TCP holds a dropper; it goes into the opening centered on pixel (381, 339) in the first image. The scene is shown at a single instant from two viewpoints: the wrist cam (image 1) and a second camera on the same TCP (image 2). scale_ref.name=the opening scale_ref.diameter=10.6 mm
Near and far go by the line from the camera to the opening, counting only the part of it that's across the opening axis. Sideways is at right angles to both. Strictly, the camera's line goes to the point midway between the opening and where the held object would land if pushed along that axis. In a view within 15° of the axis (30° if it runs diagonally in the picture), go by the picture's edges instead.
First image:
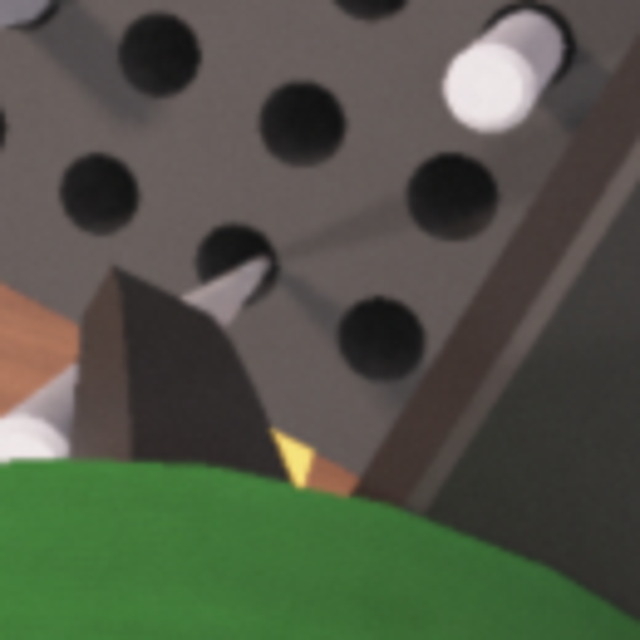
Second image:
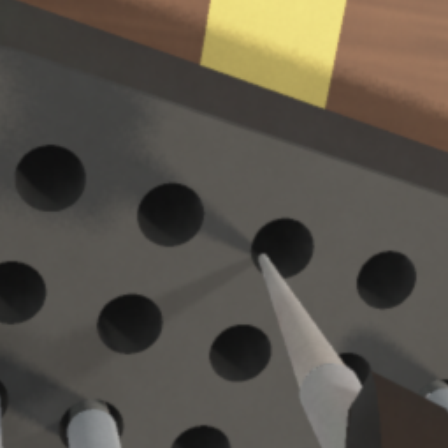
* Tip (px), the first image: [263, 262]
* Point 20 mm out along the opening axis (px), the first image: [351, 386]
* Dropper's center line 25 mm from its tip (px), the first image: [214, 305]
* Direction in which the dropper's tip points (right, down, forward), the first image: [0.33, -0.11, 0.94]
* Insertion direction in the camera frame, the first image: [0.35, -0.14, 0.93]
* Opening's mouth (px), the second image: [170, 215]
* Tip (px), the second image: [262, 258]
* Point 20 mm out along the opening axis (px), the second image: [191, 260]
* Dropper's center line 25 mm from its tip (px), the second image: [296, 325]
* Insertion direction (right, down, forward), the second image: [-0.26, -0.37, 0.89]
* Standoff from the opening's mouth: 1.1 mm
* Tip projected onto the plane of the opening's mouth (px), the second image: [261, 255]
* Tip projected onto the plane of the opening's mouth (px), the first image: [265, 261]

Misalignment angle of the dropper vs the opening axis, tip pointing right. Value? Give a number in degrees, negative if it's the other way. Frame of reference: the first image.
-1.0

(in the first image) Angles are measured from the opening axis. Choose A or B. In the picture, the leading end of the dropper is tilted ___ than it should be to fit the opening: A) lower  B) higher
A

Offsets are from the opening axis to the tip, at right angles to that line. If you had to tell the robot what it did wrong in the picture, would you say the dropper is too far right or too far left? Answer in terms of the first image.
I'd say it's too far left.

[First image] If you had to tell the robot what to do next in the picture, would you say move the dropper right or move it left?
I'd say move it right.

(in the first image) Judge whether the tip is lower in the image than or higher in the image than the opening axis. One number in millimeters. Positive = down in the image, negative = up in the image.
-8.5

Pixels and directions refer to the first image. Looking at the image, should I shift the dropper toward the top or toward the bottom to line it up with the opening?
Shift it toward the bottom of the image.

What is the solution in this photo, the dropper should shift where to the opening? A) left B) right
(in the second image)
A

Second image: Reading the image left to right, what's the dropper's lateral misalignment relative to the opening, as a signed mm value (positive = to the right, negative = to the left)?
+9.8 mm

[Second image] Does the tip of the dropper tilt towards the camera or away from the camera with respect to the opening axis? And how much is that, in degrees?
1.3° towards
